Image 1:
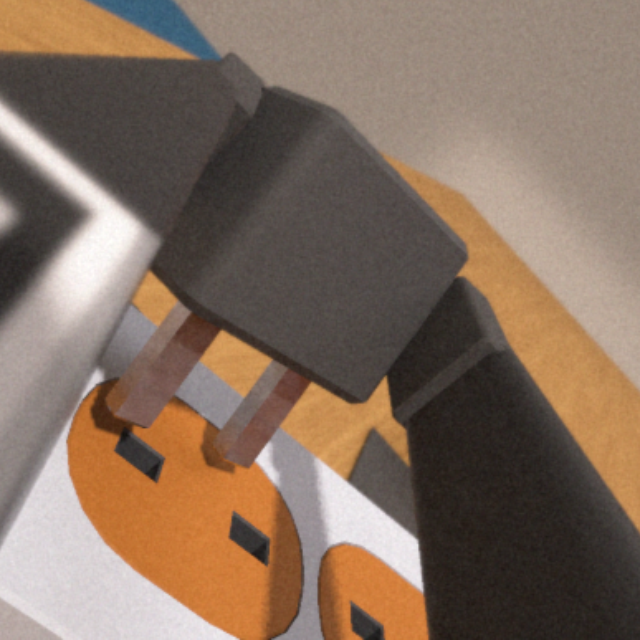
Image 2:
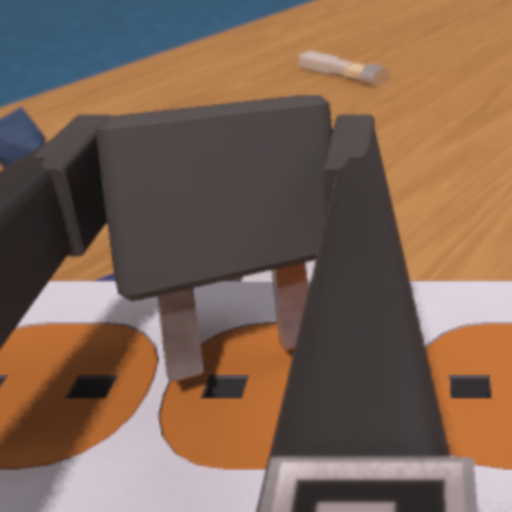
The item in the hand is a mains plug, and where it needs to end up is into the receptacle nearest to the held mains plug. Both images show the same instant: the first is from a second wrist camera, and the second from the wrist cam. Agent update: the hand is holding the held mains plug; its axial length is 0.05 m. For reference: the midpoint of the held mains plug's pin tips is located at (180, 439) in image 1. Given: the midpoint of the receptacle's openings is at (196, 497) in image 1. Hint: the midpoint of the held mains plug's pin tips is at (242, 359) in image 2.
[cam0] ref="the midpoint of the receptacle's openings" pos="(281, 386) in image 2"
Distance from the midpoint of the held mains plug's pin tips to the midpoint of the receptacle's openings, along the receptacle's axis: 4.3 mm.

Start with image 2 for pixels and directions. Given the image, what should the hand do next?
Tilt the mains plug's rear end 21.1° toward the viewer, pivoting on its leading end. Roll it 28.0° clockwise, as seen from its rear end. Move the mains plug 6.6 mm to the right and 4.8 mm toward the viewer. Then push it straight in.
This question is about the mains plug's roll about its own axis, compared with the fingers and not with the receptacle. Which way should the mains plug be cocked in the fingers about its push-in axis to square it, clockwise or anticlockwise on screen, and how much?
clockwise, 27.0°
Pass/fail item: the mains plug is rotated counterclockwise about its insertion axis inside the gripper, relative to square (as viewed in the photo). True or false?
True
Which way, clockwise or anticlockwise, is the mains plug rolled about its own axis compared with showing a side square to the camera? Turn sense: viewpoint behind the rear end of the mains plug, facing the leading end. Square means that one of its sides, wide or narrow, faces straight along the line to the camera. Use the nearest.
anticlockwise
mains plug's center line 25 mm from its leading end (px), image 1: (279, 303)
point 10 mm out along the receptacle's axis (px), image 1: (241, 458)
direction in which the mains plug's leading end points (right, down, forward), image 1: [-0.59, 0.80, -0.07]
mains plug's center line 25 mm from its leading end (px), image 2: (228, 235)
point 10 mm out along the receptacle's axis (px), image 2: (276, 347)
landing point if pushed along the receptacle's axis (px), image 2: (245, 375)
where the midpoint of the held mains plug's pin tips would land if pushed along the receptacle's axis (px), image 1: (161, 455)
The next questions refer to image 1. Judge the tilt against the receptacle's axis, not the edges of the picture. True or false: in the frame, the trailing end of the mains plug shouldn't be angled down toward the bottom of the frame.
False
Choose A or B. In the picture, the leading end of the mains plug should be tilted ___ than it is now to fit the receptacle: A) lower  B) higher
B
